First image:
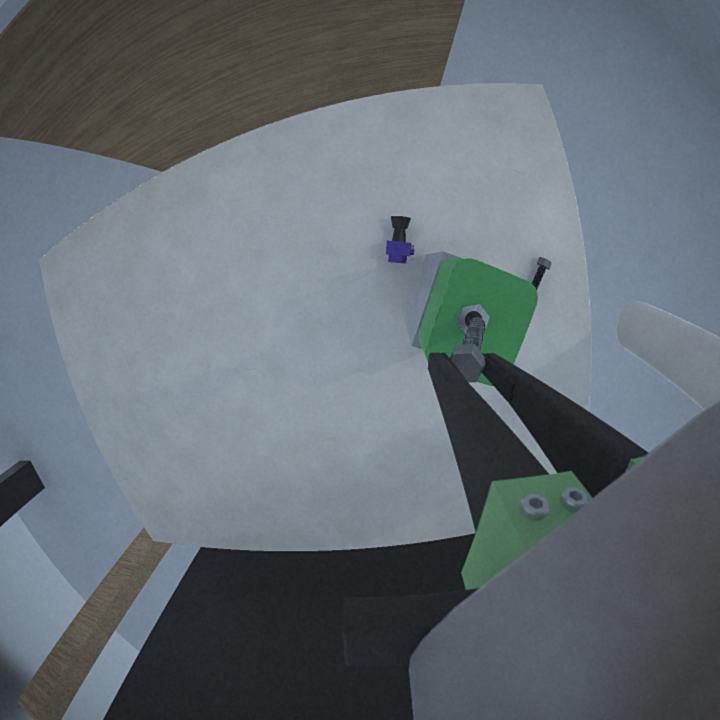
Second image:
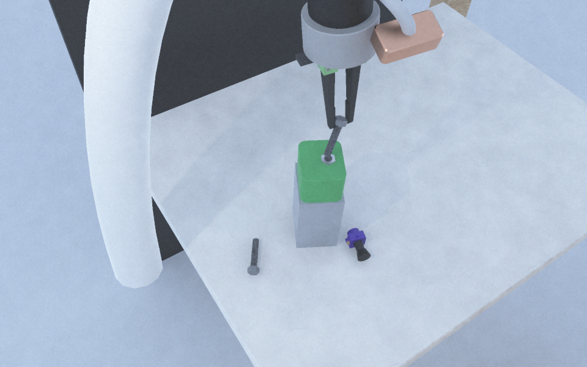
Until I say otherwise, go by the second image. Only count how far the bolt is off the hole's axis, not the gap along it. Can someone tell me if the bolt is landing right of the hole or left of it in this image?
It's landing left of it.
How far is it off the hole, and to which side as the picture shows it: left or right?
2.2 mm to the left
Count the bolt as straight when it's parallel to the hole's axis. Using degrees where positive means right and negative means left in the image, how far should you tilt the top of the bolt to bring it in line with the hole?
-12.5°
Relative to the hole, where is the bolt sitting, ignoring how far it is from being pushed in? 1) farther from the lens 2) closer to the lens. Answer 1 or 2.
1
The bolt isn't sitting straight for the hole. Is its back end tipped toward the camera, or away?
Away
